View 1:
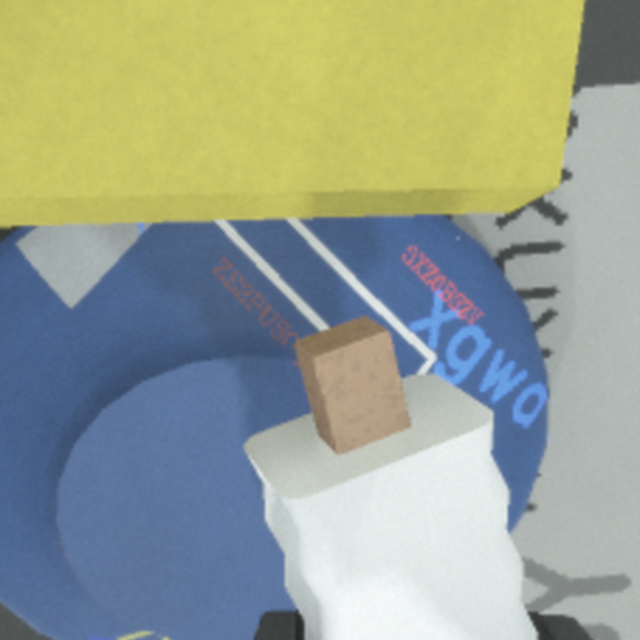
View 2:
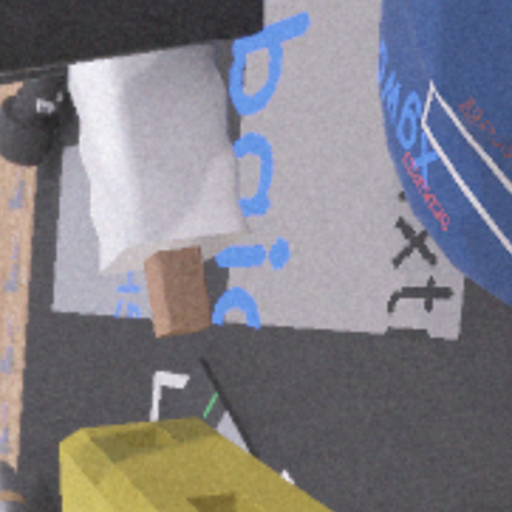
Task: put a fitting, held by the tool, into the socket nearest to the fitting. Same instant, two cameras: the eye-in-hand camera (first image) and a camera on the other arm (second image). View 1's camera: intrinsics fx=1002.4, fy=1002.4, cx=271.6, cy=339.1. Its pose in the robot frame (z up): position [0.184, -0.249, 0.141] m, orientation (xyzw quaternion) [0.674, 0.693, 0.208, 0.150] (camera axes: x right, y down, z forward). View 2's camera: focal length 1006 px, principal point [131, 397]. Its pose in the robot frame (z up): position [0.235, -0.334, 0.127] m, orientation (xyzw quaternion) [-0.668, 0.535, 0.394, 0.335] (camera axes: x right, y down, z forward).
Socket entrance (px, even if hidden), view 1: [392, 195]
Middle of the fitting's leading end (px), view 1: [340, 335]
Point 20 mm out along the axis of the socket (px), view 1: [373, 436]
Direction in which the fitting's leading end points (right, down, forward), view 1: [-0.25, -0.90, -0.34]
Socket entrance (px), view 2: [146, 437]
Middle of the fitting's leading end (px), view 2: [183, 331]
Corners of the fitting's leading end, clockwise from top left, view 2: [155, 338], [169, 331], [214, 325], [197, 331]
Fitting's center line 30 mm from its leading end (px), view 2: [141, 73]
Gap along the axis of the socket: 13 mm
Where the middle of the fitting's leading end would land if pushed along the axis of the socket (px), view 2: [185, 437]
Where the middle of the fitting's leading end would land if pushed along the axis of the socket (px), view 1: [349, 184]

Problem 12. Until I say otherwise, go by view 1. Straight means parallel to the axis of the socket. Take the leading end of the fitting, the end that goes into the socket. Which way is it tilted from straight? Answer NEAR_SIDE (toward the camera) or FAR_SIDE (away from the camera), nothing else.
NEAR_SIDE

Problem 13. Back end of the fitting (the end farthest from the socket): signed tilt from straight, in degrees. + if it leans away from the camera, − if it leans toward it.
3°

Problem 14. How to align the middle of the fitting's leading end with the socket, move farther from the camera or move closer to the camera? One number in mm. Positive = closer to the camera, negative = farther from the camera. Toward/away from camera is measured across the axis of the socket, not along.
3

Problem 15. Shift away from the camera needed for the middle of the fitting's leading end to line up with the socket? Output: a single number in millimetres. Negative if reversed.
-3

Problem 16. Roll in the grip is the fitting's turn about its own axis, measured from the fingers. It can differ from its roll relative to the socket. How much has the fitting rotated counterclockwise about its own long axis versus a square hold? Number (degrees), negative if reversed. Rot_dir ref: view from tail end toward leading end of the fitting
-19

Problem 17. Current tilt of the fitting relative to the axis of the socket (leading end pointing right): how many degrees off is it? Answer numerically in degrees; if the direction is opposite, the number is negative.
-16

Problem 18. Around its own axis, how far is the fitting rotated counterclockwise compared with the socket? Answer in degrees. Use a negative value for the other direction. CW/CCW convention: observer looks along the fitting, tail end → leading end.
-3

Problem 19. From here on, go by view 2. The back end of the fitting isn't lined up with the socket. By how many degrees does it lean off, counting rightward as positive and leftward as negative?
-8°

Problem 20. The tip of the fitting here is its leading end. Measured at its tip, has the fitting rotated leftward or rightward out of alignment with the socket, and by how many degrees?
Rightward, 8°

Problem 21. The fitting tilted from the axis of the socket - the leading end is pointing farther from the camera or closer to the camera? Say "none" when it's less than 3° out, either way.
Closer
